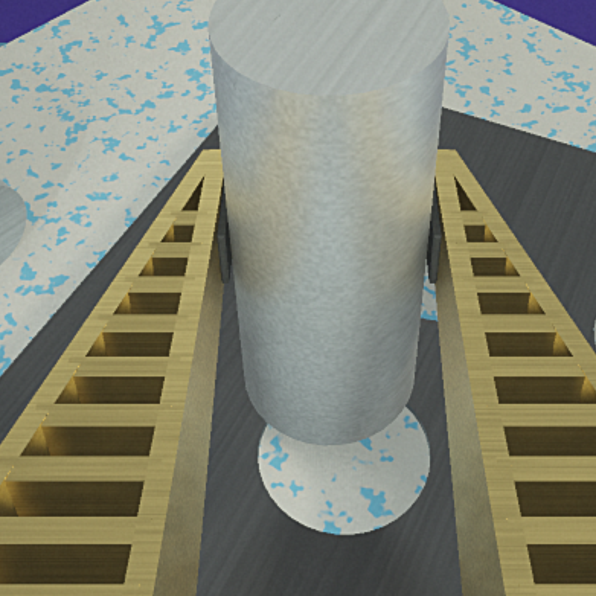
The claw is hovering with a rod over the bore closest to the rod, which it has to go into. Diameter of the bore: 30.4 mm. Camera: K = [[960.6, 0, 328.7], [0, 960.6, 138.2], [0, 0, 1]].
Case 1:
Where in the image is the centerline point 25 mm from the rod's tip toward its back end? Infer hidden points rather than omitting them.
(329, 260)
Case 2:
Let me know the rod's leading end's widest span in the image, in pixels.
170
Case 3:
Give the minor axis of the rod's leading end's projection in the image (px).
143
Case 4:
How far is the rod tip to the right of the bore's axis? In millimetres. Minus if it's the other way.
-2.5
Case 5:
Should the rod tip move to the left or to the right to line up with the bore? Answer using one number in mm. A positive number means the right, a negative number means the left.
2.5
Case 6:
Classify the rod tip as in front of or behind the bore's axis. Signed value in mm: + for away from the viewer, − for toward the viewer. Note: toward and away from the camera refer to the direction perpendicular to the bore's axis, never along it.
-3.8
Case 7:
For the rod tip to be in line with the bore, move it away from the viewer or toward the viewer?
Away
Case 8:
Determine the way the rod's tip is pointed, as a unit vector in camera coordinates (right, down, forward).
[0.00, 0.74, 0.67]
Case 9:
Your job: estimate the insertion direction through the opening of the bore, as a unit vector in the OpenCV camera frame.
[0.00, 0.74, 0.67]
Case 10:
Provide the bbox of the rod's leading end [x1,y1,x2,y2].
[244, 301, 414, 445]
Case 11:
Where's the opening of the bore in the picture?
(344, 450)
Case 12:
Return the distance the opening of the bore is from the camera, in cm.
17.9 cm
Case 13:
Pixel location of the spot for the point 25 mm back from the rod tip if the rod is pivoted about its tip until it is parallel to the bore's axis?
(329, 260)
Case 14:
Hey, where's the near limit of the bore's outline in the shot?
(343, 534)
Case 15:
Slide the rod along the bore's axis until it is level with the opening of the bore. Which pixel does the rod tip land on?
(329, 470)
